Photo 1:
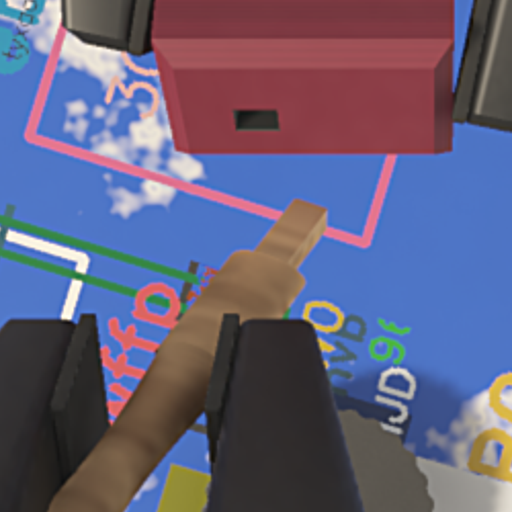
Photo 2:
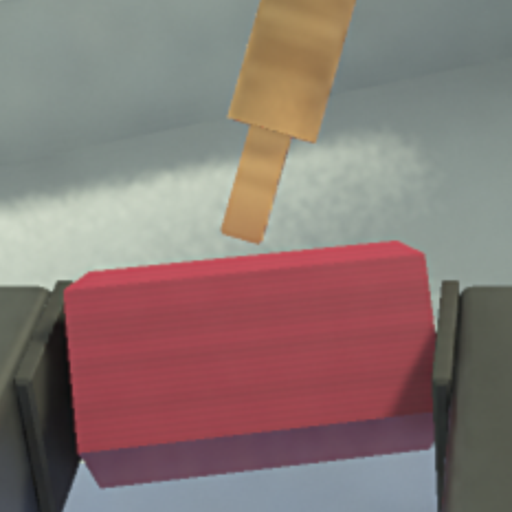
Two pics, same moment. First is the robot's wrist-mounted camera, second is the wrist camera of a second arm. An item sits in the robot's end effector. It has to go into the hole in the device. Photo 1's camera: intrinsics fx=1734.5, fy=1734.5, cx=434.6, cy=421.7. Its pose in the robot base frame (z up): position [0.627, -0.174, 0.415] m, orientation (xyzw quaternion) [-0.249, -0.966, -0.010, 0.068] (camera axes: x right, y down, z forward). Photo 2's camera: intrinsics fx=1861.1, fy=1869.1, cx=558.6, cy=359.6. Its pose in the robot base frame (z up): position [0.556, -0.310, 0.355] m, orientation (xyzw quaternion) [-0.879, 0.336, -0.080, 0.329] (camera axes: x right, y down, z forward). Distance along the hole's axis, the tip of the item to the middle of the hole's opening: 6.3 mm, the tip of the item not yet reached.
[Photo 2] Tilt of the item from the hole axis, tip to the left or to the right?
left
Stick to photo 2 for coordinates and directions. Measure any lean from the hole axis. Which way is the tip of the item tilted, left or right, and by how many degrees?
Left, 22 degrees
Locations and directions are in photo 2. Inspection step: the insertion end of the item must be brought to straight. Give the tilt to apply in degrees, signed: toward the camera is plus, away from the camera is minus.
17°
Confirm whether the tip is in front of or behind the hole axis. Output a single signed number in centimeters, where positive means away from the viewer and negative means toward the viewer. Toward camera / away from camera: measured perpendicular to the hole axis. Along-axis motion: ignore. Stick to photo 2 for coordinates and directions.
0.76
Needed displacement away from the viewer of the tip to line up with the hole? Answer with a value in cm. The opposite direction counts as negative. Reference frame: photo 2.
-0.76
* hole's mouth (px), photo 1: (256,120)
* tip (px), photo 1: (311,212)
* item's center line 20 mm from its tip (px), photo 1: (227,323)
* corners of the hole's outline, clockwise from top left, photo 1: (233,110), (276,110), (278,130), (236,130)
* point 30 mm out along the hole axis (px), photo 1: (240,363)
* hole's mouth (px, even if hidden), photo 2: (307,275)
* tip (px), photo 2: (240,239)
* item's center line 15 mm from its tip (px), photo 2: (283,88)
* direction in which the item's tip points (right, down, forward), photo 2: [-0.28, 0.96, 0.02]
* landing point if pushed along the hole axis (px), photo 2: (247,303)
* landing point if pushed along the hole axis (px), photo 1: (314,165)
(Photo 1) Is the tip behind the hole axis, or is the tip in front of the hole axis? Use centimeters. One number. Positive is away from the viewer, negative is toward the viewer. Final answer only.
0.71
